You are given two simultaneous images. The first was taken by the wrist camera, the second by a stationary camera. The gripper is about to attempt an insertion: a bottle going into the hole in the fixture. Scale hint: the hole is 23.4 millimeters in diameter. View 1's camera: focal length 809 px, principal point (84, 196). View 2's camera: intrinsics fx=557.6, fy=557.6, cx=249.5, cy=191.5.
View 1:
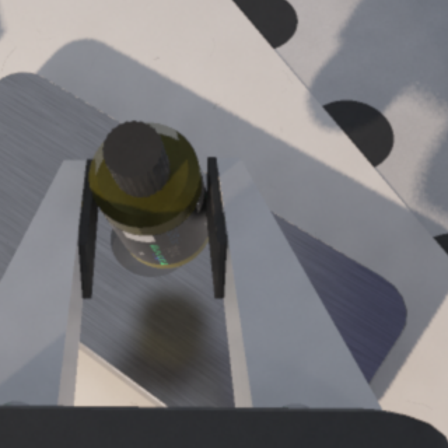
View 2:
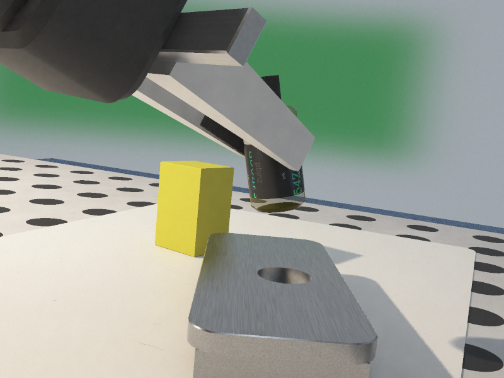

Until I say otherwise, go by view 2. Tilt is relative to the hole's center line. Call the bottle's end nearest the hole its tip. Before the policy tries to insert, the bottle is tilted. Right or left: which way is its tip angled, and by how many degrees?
Right, 11.5 degrees
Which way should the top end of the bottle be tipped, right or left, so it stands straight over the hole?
It should be tipped right.
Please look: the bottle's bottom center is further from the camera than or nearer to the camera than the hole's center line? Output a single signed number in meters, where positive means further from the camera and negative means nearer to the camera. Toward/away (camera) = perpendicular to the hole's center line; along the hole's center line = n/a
-0.011
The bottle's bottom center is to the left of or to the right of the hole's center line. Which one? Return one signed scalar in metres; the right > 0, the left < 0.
-0.005
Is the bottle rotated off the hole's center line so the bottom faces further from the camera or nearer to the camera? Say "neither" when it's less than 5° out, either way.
neither
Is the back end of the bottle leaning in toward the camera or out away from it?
toward
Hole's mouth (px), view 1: (152, 238)
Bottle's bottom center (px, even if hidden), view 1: (166, 225)
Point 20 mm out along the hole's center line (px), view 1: (148, 204)
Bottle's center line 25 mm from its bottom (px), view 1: (152, 193)
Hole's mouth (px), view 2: (284, 275)
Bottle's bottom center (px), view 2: (278, 207)
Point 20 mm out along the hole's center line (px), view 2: (289, 229)
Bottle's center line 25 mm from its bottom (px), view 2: (272, 145)
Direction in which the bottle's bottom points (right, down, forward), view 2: [0.11, 0.98, 0.18]
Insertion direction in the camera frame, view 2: [-0.09, 0.99, 0.14]
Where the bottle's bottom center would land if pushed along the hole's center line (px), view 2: (271, 281)
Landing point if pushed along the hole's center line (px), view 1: (170, 276)
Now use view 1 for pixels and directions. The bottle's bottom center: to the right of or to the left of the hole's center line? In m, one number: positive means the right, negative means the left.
0.004
